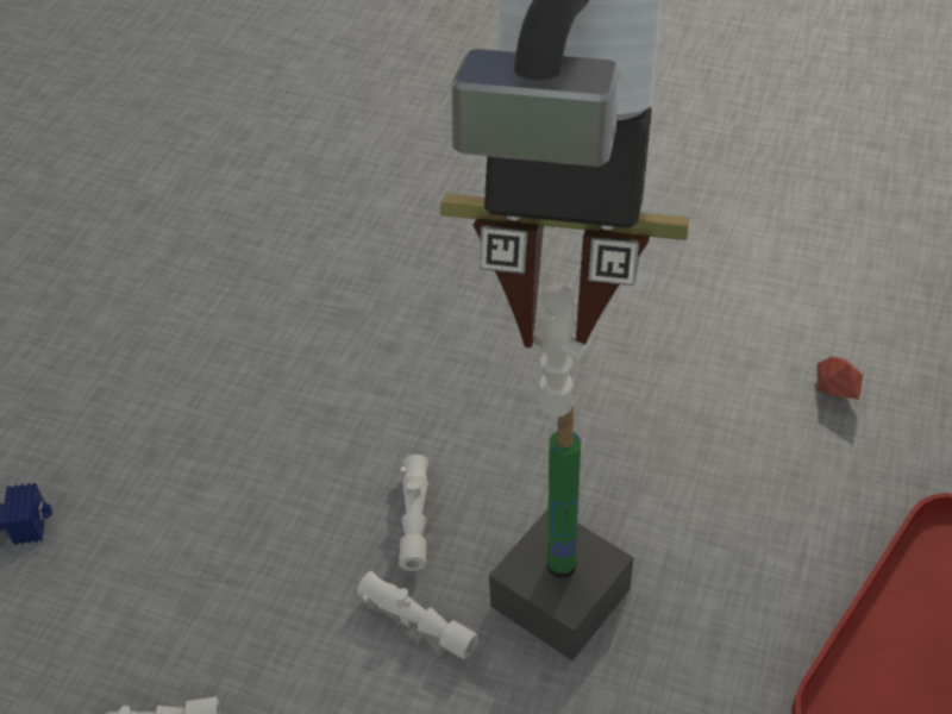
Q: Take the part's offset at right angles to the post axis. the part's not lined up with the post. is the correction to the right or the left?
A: to the right
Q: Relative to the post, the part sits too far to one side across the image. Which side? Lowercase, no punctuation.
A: left
